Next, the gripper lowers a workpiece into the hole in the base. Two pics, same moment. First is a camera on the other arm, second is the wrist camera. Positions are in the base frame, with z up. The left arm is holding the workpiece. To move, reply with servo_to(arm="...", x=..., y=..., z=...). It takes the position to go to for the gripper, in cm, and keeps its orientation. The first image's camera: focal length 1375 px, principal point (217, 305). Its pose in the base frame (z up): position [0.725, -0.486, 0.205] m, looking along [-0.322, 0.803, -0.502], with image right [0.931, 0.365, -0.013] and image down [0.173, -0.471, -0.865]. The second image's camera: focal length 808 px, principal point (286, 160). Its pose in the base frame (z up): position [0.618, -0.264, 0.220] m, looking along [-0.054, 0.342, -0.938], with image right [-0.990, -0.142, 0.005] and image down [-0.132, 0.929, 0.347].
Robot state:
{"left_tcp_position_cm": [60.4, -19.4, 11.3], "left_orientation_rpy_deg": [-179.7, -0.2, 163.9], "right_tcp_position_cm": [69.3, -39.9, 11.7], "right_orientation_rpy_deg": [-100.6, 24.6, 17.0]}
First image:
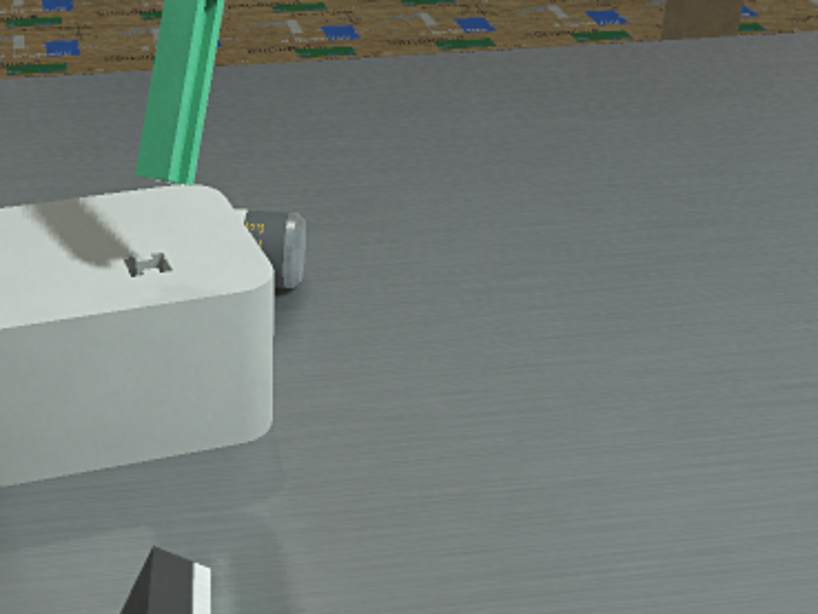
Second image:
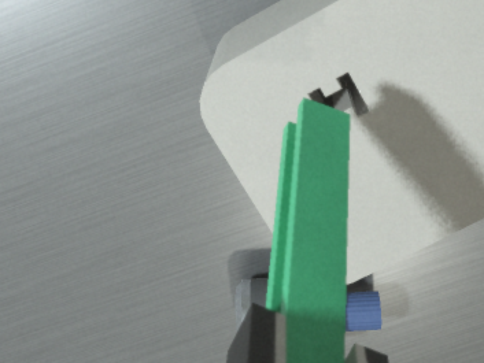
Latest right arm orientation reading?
[-100.6, 24.6, 17.0]
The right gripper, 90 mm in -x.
servo_to(arm="right", x=60.3, y=-39.9, z=11.7)
